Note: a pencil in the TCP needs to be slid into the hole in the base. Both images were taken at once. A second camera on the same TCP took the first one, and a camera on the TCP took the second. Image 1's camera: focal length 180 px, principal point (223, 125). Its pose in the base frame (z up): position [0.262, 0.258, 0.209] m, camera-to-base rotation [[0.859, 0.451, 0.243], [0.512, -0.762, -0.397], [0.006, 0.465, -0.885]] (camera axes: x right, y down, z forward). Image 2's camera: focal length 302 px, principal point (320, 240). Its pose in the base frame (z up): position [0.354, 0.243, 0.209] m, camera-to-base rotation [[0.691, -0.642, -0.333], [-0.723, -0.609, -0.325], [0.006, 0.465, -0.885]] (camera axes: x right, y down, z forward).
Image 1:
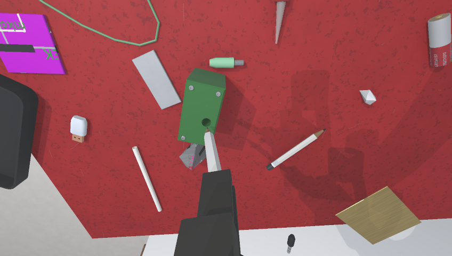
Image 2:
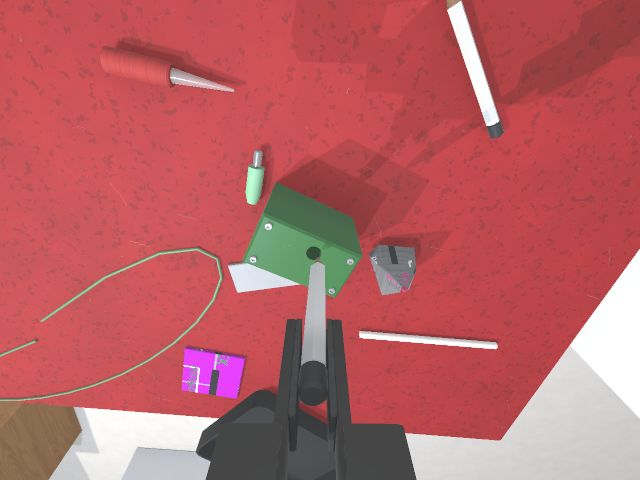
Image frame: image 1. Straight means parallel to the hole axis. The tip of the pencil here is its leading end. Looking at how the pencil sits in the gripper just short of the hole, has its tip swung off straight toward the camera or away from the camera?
Its tip has swung 4° away from the camera.
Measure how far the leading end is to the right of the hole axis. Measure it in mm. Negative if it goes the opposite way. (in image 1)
1.6
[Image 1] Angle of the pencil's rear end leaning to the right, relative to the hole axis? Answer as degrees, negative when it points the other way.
8
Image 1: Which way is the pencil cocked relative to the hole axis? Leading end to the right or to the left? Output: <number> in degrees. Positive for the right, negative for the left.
-8
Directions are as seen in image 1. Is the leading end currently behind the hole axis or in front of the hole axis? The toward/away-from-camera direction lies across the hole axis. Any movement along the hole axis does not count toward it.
behind
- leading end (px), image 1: (207, 127)
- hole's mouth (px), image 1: (206, 122)
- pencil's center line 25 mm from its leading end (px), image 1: (209, 141)
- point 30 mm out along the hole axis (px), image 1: (203, 139)
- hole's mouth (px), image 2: (313, 253)
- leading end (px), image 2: (318, 257)
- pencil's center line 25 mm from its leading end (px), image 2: (317, 277)
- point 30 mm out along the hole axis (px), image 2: (312, 284)
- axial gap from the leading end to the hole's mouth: 5.8 mm
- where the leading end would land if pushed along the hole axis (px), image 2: (318, 252)
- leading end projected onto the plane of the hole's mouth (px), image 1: (207, 124)
